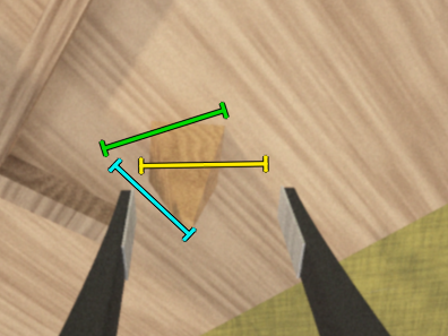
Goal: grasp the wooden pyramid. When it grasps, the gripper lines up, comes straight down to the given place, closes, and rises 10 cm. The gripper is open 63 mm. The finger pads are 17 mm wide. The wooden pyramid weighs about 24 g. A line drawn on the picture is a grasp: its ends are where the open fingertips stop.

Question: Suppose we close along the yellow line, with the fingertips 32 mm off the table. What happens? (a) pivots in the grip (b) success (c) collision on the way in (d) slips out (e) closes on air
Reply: b
